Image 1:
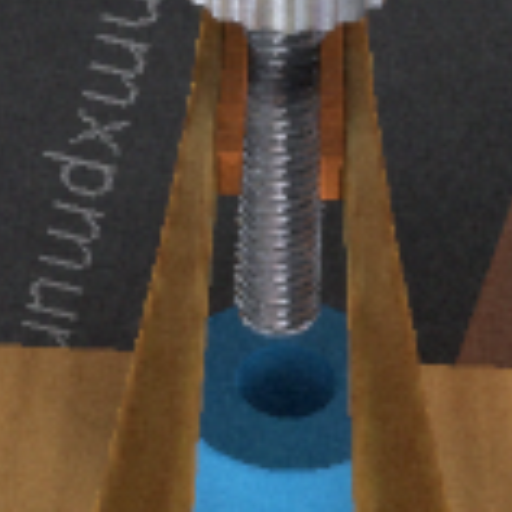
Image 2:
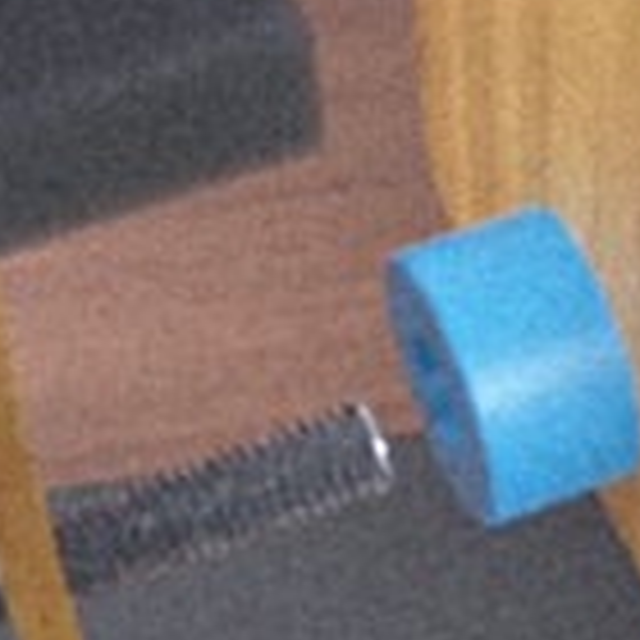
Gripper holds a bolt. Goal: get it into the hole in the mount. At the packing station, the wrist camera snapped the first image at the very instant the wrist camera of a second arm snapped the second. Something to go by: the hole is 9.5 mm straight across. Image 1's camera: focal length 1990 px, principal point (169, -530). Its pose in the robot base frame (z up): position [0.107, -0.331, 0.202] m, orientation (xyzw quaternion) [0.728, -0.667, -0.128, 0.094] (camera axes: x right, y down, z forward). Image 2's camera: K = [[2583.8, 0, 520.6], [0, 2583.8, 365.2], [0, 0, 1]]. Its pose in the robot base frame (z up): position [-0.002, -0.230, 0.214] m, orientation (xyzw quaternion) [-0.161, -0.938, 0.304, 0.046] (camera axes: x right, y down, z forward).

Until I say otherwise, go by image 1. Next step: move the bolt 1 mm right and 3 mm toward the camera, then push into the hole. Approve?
Yes. It's already straight, so go ahead.
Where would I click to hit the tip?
(277, 309)
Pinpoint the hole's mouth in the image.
(286, 380)
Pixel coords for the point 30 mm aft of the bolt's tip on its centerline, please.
(283, 35)
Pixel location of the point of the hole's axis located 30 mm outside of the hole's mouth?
(293, 109)
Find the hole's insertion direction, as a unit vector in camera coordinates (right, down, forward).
[0.00, 0.95, 0.31]
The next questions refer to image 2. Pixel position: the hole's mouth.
(436, 390)
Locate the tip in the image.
(374, 444)
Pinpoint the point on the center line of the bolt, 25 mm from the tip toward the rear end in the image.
(69, 555)
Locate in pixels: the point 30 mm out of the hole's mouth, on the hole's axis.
(69, 523)
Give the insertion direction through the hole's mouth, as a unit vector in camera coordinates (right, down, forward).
[0.92, -0.33, 0.23]
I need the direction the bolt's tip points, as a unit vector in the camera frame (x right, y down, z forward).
[0.92, -0.33, 0.23]
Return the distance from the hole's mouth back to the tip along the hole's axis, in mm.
6 mm
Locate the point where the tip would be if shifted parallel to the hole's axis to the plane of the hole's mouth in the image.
(442, 419)
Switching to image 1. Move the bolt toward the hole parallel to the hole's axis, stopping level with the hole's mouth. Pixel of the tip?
(276, 359)
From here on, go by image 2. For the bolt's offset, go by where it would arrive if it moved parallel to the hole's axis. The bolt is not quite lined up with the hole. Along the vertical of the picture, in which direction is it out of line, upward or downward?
Downward
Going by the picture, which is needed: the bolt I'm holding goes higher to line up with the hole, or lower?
higher
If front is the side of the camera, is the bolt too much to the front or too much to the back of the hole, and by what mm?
Too much to the back, 2 mm.
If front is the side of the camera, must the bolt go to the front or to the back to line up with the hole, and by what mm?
To the front, 2 mm.
